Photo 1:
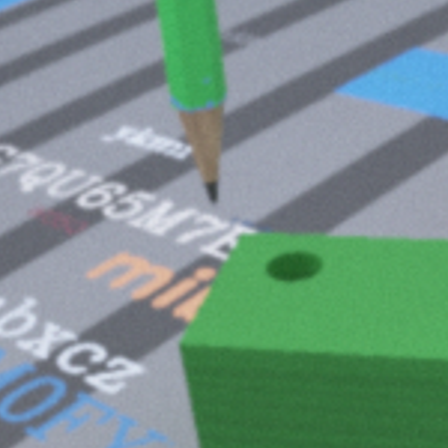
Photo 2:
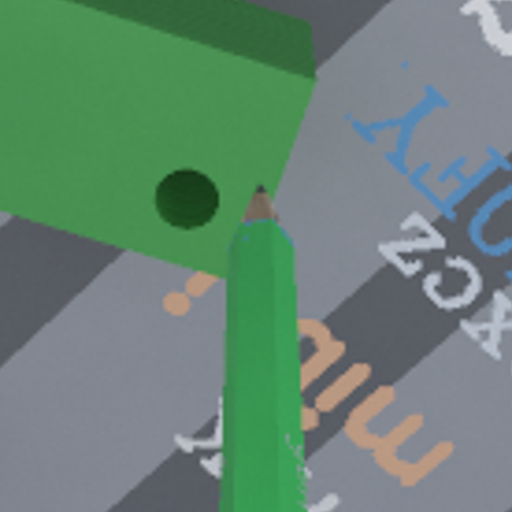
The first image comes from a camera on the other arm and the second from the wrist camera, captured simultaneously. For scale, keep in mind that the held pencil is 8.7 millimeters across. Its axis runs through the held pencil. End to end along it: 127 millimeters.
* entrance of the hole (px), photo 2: (186, 199)

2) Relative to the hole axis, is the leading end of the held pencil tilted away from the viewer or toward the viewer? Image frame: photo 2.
toward
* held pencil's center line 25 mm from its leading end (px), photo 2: (261, 278)

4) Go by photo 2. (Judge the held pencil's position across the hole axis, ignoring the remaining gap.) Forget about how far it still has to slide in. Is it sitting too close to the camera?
Yes

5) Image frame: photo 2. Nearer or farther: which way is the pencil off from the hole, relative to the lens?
Nearer
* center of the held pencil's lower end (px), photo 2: (260, 186)
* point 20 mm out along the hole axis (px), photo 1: (282, 160)
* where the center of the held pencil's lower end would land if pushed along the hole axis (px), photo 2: (260, 140)
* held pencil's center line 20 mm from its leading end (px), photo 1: (196, 81)
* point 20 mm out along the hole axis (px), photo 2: (179, 253)
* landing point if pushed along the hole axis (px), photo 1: (229, 304)
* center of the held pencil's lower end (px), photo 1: (214, 203)

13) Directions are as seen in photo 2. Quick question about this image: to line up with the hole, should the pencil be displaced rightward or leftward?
It should be displaced leftward.

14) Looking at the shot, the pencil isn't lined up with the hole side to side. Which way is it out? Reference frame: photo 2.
Right
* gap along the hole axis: 0.019 m
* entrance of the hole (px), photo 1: (294, 266)
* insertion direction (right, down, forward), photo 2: [0.00, -0.30, 0.95]
